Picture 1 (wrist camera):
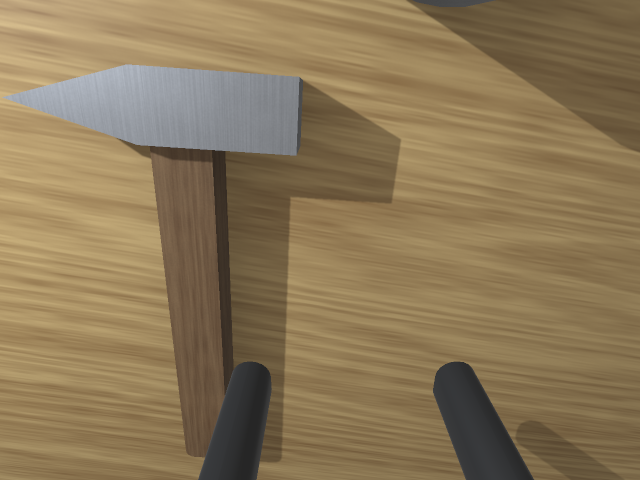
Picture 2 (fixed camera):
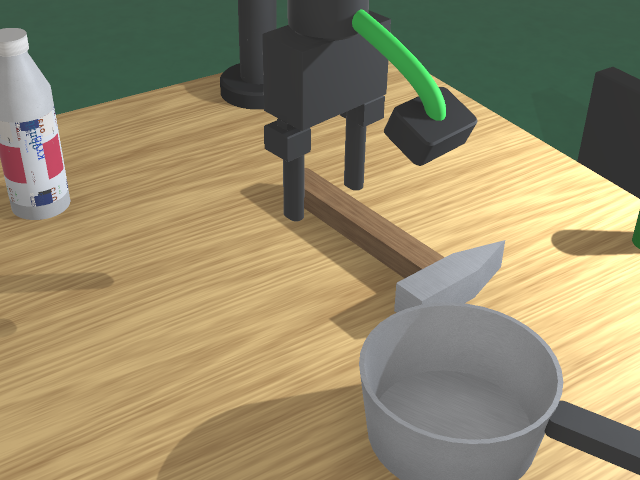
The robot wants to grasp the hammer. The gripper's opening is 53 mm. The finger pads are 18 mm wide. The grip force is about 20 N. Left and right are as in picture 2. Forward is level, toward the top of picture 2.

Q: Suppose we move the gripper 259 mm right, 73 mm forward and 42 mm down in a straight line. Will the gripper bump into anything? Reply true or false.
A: false
